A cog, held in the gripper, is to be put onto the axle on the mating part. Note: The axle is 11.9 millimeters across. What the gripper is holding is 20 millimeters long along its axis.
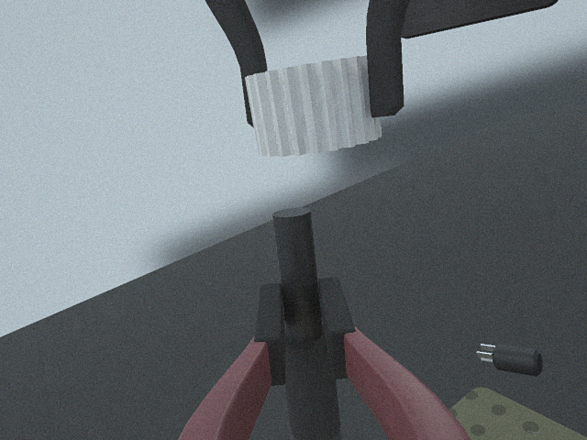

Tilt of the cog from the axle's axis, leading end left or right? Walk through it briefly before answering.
Leading end at x=319, y=144
20 mm back along its center line: x=308, y=68
If it were straight, that would be at x=312, y=68
The difference has a component of 3.7 px left
At about 3.79 px/mm, that's 3.7 / 3.79 = 1.0 mm
Its rear end leans asin(1.0 / 20) = 3° that way, so its leading end points right
Final answer: right

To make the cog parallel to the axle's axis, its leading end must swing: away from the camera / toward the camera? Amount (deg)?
3 deg toward

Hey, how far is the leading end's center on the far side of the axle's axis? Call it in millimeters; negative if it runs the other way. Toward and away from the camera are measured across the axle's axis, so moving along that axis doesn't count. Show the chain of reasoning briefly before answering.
Leading end at x=319, y=144, axle at x=291, y=212
Gap along the axis ≈ 20.1 mm
Pushed straight on, it lands at x=325, y=214
Its miss has a component of 5.5 px toward the camera
Scale that way ≈ 0.76 px/mm
Offset = 5.5 / 0.76 = 7.2 mm
Final answer: -7.2

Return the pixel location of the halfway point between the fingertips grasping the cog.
x=317, y=122

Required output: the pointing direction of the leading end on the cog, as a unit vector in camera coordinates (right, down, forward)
[0.16, 0.95, 0.29]

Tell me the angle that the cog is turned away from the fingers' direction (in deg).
4
